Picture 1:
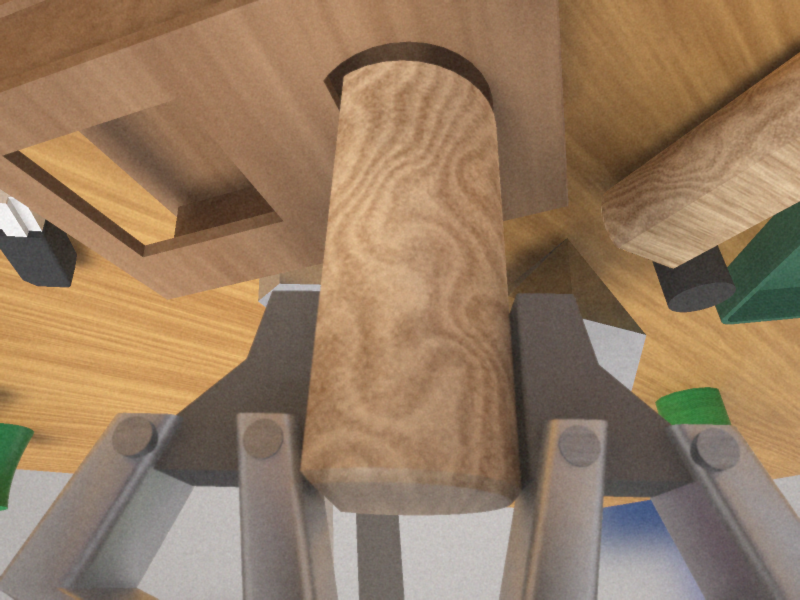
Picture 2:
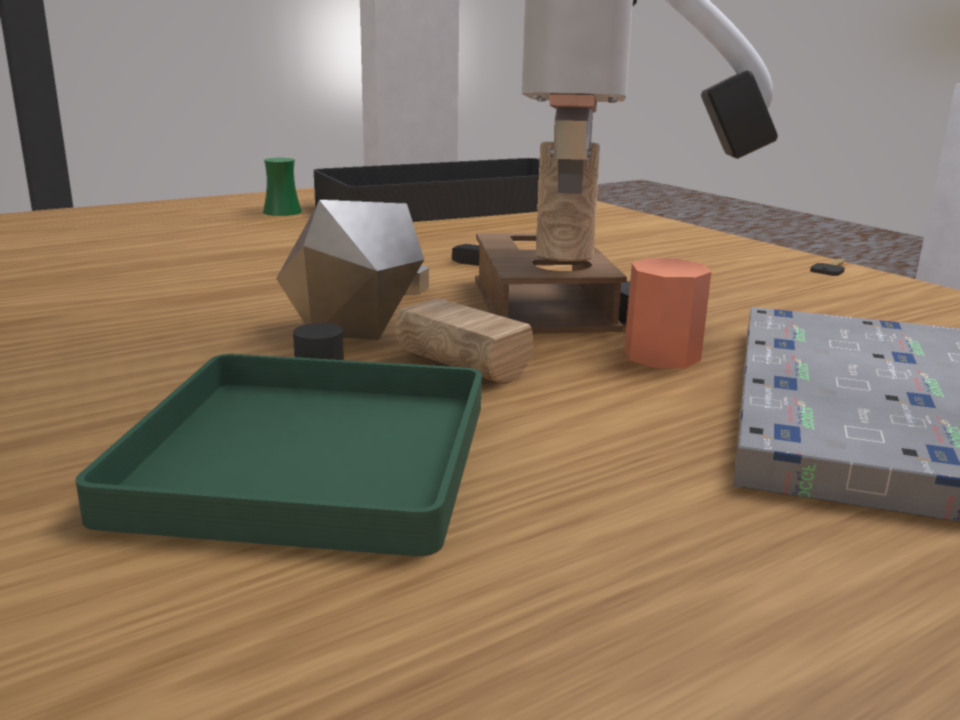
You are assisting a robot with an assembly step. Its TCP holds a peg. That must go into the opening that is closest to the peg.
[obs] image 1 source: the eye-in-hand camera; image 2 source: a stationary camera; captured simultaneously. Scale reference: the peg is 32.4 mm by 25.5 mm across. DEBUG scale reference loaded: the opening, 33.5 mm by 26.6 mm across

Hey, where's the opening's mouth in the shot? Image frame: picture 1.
[402, 122]
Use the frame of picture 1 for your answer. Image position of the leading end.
[404, 132]
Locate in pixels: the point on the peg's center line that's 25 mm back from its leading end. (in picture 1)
[400, 250]
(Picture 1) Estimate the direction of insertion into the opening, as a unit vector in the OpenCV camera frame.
[-0.08, -0.88, 0.47]
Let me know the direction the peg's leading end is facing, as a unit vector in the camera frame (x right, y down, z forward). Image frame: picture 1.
[0.03, -0.89, 0.46]
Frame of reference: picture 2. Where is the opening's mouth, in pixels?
[562, 263]
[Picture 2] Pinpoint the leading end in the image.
[564, 257]
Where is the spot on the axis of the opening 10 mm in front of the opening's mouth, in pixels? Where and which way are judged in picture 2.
[563, 246]
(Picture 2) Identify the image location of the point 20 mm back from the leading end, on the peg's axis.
[566, 221]
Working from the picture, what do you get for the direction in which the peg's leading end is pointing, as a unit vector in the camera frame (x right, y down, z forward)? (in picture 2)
[-0.02, 0.97, 0.26]
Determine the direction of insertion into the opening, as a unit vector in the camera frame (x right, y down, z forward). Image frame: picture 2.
[-0.02, 0.93, 0.36]
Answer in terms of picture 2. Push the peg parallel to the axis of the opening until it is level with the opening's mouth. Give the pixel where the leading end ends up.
[564, 263]
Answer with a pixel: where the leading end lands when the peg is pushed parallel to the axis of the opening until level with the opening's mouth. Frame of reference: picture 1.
[402, 117]
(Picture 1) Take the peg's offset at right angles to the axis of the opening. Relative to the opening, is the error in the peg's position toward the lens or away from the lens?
Toward the lens
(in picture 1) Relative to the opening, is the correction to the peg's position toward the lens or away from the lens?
Away from the lens
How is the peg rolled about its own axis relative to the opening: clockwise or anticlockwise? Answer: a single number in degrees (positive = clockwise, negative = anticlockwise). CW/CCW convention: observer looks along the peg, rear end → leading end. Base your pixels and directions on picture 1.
15.3
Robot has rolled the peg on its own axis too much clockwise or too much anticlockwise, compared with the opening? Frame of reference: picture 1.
clockwise
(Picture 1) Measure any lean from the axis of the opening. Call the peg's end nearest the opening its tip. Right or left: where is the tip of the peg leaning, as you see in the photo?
right
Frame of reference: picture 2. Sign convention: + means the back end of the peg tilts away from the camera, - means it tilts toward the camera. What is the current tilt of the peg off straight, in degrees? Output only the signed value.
+6.1
